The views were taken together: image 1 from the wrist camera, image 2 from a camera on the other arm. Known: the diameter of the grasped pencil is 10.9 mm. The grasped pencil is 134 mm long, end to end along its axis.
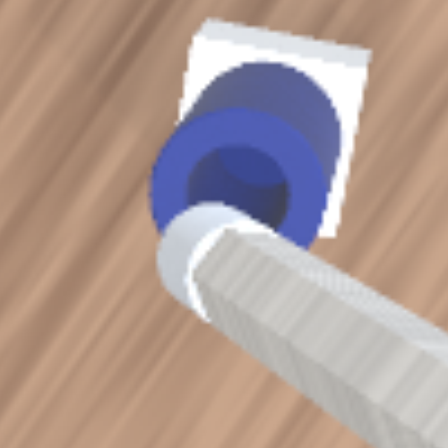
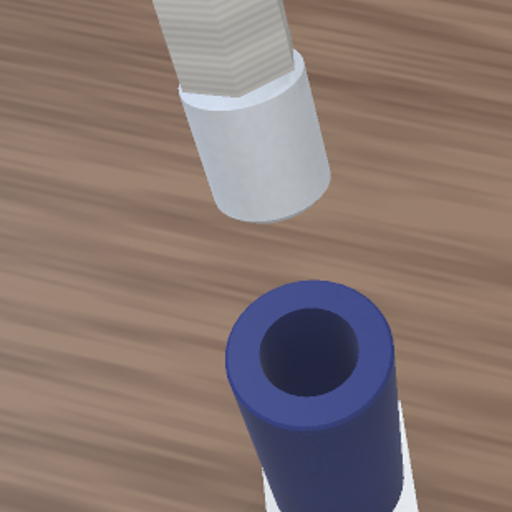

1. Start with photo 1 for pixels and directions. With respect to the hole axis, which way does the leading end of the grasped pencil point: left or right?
Left

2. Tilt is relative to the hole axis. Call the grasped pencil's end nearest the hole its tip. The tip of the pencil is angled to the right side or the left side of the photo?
It is angled to the left side.

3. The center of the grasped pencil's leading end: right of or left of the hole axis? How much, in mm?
Left, 0.4 mm

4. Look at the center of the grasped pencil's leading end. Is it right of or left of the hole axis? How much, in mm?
Left, 0.4 mm

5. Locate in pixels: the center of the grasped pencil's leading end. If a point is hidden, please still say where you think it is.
[207, 254]

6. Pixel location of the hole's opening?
[237, 195]

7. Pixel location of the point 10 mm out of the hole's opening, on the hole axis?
[230, 212]

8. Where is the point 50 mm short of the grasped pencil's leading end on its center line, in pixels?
[365, 359]

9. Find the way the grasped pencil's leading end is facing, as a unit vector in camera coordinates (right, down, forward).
[-0.41, -0.17, 0.89]

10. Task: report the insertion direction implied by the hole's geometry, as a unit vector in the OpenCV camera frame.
[-0.06, -0.19, 0.98]

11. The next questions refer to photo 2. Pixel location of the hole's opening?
[309, 351]

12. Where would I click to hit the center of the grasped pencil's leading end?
[275, 193]

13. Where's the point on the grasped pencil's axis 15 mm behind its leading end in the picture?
[233, 47]

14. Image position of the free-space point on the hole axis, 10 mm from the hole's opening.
[299, 310]

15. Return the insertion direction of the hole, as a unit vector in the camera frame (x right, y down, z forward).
[0.03, 0.43, 0.90]

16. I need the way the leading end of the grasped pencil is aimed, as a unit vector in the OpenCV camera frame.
[0.16, 0.70, 0.70]

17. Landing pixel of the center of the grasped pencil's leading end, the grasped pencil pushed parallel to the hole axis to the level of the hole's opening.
[311, 353]

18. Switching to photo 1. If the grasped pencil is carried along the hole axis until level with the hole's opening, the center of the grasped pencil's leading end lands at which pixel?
[234, 196]

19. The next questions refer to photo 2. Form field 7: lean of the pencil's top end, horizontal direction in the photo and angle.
Left, 3°

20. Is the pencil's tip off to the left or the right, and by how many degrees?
The right, 3°
